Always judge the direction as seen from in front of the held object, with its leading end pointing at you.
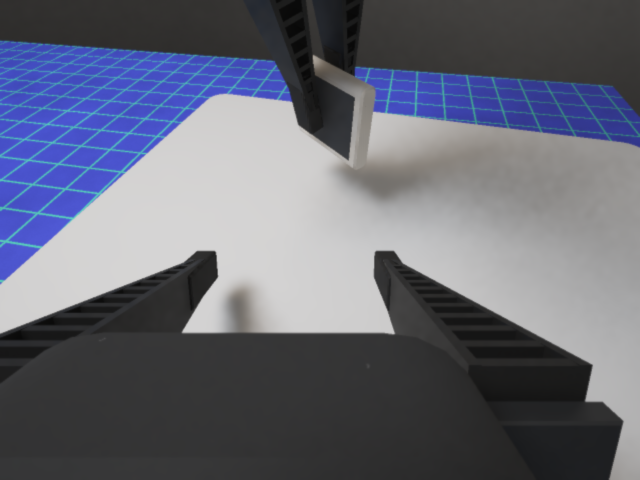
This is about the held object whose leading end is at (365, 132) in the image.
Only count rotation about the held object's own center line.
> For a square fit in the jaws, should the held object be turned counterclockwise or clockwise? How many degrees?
14° counterclockwise
